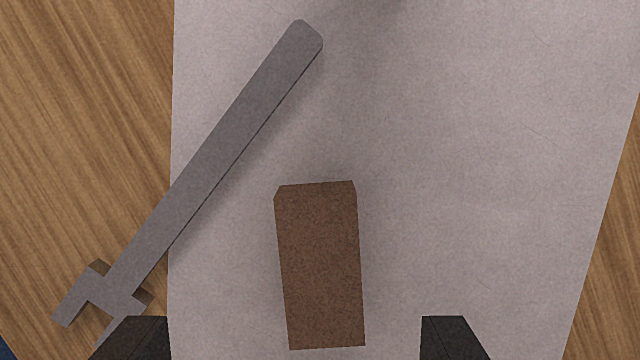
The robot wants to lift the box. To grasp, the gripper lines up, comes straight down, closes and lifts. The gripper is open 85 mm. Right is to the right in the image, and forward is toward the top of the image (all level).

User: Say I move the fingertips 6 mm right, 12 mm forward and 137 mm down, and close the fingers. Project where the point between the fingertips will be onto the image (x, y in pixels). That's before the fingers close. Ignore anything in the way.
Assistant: (317, 200)

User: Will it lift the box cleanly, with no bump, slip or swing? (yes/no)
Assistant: yes
